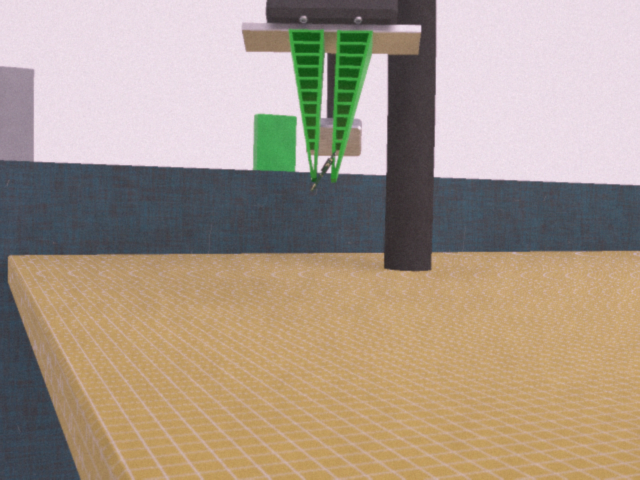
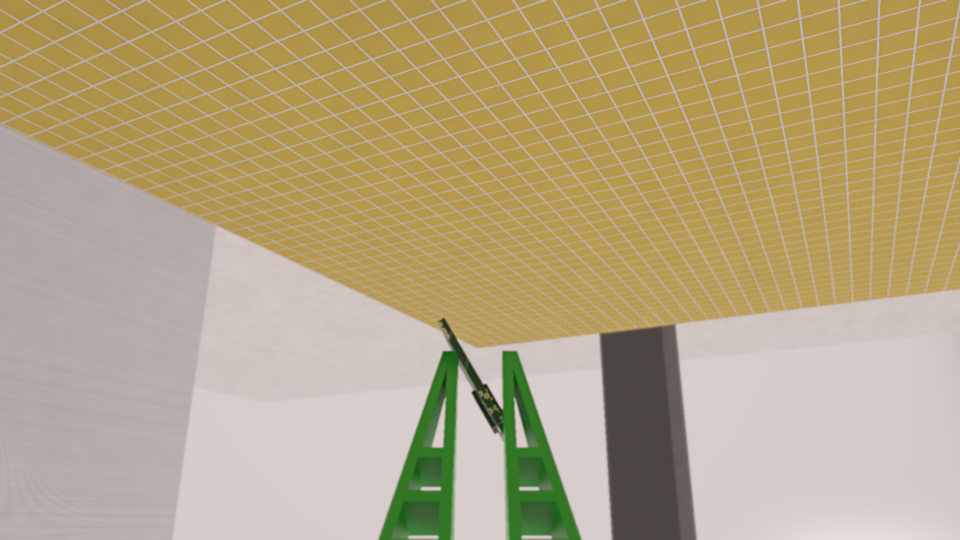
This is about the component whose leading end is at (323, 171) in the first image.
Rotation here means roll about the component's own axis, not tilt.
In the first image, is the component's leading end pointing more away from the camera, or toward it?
toward
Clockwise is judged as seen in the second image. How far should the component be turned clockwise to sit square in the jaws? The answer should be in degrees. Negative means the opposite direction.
30
